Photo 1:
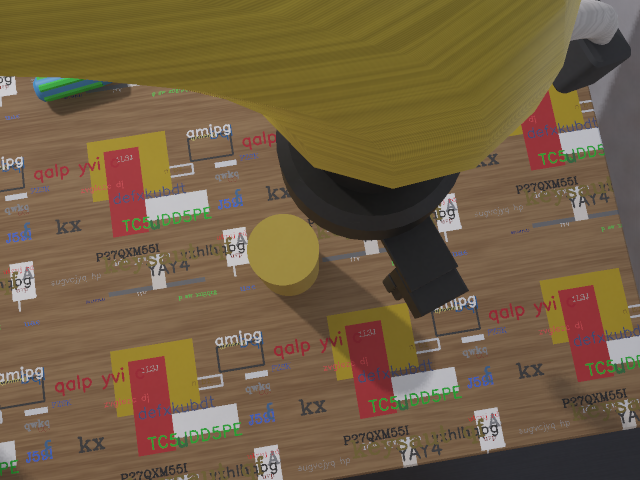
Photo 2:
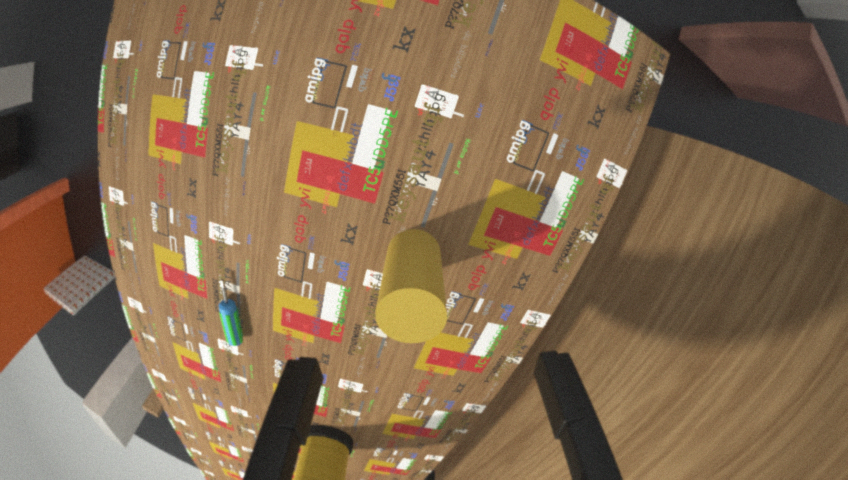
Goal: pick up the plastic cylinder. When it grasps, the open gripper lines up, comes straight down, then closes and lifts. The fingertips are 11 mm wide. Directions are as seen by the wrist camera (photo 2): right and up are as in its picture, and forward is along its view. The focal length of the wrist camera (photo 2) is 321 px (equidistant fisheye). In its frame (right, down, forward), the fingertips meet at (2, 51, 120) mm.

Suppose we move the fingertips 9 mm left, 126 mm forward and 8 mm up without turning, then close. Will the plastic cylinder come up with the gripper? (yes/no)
yes

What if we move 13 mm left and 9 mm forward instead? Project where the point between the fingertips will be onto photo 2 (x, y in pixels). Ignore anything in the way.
(397, 361)

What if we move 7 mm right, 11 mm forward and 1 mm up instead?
(444, 359)
